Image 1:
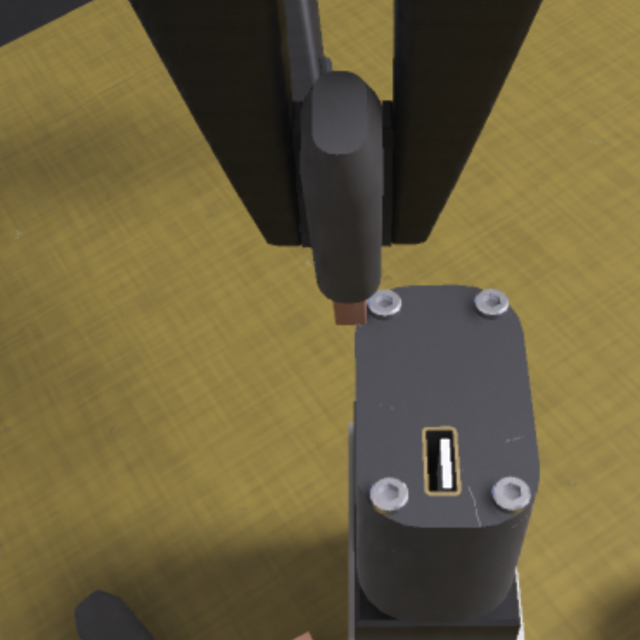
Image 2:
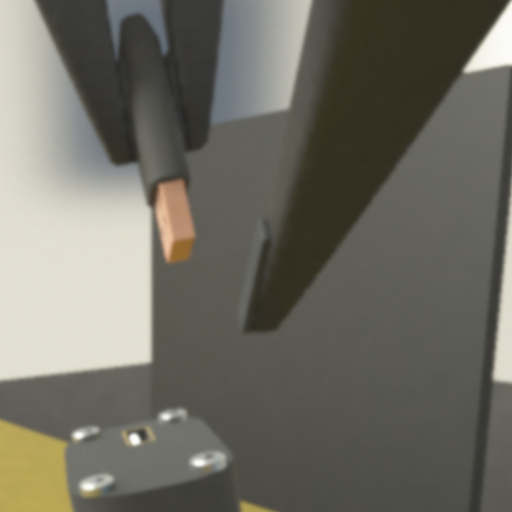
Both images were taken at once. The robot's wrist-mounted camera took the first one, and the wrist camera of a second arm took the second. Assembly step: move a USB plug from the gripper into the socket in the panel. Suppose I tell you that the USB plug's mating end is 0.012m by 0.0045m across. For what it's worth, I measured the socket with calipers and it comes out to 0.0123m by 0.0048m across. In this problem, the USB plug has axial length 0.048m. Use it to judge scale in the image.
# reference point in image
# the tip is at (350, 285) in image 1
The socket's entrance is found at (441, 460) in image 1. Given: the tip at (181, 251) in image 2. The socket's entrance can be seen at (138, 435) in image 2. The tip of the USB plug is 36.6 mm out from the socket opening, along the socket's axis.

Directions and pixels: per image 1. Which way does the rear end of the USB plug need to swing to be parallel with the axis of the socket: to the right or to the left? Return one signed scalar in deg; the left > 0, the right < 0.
1
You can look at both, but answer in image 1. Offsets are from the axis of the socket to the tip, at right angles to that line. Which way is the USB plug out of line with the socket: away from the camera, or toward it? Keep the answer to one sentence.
It is out of line away from the camera.
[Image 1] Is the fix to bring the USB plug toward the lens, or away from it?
Toward the lens, 5.9 mm.
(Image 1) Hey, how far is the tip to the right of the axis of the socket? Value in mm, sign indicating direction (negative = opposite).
-15.2
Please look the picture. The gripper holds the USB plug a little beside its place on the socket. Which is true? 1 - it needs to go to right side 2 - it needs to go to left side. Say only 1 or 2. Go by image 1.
1
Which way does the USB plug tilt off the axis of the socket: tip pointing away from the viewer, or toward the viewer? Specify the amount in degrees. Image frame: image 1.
away, 21°
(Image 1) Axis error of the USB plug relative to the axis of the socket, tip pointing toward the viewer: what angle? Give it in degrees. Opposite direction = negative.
-21
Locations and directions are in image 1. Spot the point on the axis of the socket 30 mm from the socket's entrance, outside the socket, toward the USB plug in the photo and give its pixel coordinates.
(453, 351)
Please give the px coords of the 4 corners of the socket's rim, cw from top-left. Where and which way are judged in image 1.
(425, 430), (453, 429), (457, 492), (428, 492)
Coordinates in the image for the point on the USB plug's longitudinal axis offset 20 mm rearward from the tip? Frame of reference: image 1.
(347, 228)
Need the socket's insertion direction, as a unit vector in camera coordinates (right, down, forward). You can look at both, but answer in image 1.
[0.00, 0.58, 0.82]
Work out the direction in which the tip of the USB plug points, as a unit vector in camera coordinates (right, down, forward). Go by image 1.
[0.01, 0.25, 0.97]
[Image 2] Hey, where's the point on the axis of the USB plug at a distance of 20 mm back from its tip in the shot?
(160, 156)
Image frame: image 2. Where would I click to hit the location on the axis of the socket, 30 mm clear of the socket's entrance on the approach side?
(111, 298)
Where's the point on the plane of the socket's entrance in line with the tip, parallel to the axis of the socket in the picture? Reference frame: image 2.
(211, 428)
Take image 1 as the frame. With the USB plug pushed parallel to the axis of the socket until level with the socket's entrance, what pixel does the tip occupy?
(352, 426)
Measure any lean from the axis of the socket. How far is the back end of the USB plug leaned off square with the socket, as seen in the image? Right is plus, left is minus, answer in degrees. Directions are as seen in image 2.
-2°
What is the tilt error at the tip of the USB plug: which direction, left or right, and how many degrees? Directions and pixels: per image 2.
Right, 2°
